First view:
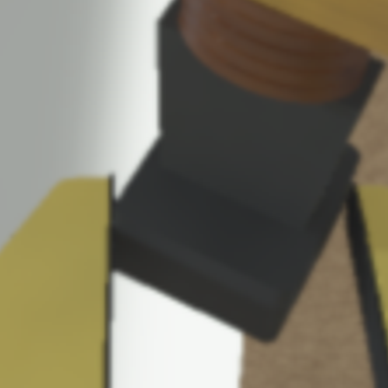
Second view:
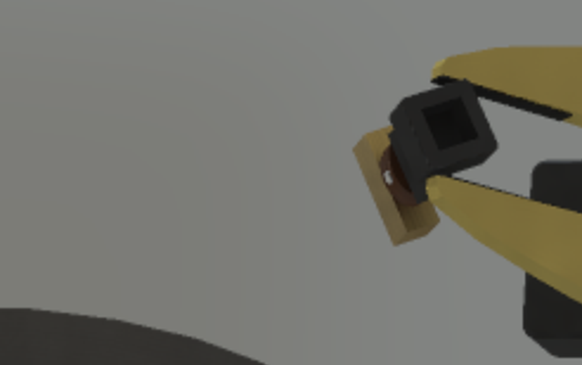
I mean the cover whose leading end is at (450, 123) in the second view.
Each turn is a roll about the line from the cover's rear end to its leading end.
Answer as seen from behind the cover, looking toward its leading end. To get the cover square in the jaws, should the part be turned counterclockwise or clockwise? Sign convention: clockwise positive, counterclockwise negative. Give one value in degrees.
-27
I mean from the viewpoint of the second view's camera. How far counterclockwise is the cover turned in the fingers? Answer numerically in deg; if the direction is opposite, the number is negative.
27
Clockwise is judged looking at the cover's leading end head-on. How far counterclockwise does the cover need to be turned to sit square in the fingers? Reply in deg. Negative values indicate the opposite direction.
-27
